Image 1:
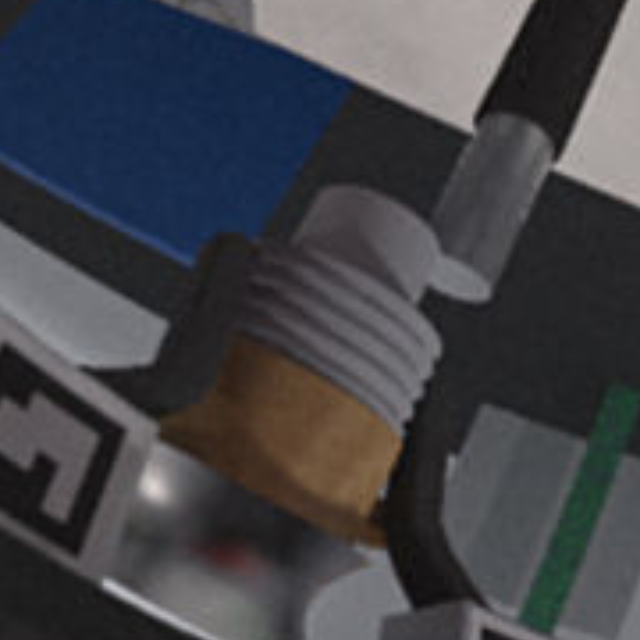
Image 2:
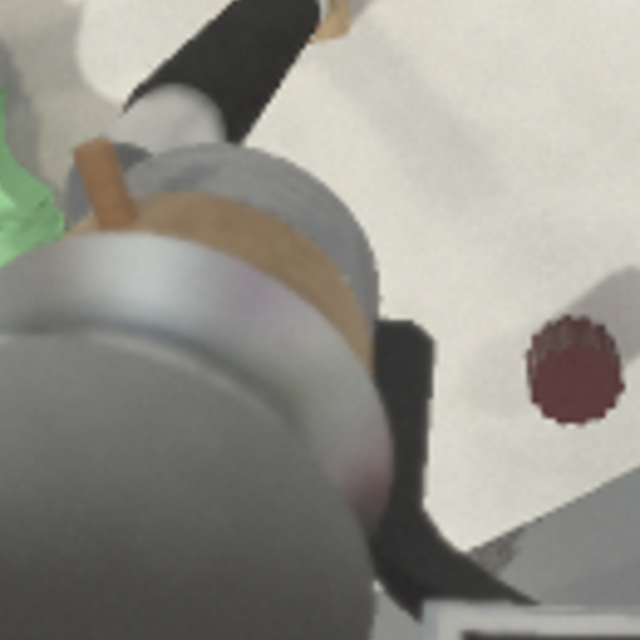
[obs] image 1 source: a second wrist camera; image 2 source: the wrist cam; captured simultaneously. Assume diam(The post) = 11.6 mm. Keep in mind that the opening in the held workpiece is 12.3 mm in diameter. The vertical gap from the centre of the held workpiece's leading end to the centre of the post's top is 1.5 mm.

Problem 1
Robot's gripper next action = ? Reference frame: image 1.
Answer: Move the held workpiece 10.8 mm to the right and 7.7 mm further from the camera. Then guide it straight on.
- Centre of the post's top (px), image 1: (449, 277)
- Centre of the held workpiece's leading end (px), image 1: (378, 226)
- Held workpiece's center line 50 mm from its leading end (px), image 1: (181, 599)
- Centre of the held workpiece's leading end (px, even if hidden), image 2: (252, 232)
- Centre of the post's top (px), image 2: (121, 198)
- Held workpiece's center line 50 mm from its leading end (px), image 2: (104, 556)
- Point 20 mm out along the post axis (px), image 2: (55, 276)
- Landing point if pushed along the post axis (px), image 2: (254, 226)
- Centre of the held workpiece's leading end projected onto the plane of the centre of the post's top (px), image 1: (384, 216)
